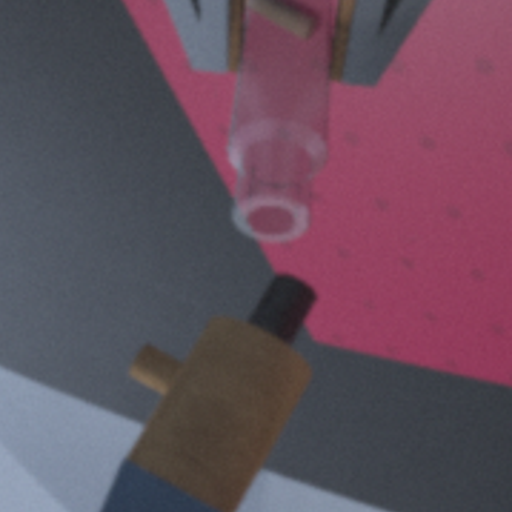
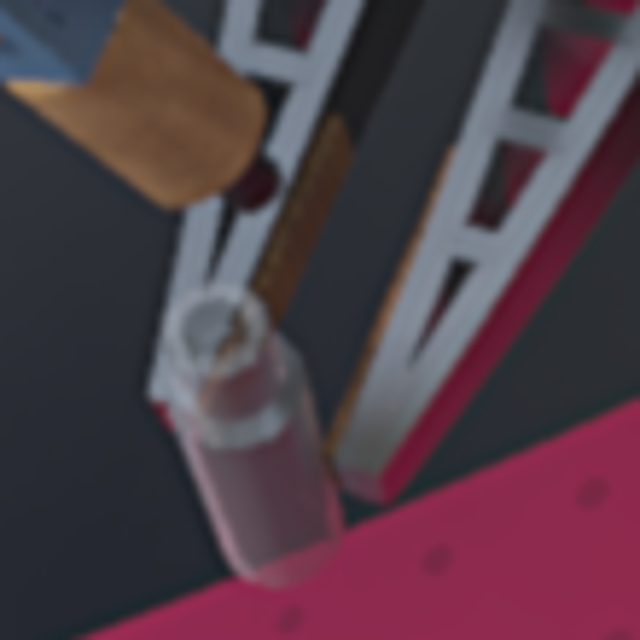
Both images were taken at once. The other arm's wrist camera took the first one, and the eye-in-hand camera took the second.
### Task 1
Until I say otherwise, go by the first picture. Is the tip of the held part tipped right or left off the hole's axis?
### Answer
right
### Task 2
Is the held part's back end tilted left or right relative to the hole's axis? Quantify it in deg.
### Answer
left, 24 degrees
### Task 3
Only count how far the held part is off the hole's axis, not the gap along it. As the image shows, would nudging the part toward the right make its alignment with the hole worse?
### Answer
Yes
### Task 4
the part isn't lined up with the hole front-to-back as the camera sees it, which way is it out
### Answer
forward, toward the camera
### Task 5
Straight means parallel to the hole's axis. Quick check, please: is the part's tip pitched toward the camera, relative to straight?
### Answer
Yes
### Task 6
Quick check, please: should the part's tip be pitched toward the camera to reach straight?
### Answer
No
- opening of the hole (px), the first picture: (271, 221)
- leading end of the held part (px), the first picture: (296, 286)
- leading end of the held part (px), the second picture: (258, 187)
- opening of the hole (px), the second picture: (216, 326)
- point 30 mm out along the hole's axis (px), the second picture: (137, 95)
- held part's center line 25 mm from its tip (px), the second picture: (39, 6)
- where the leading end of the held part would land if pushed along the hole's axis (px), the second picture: (281, 272)
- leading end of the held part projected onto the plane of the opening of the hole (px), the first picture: (302, 188)
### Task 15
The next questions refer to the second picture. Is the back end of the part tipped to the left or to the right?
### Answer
left
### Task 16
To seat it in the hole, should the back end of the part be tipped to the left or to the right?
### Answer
right
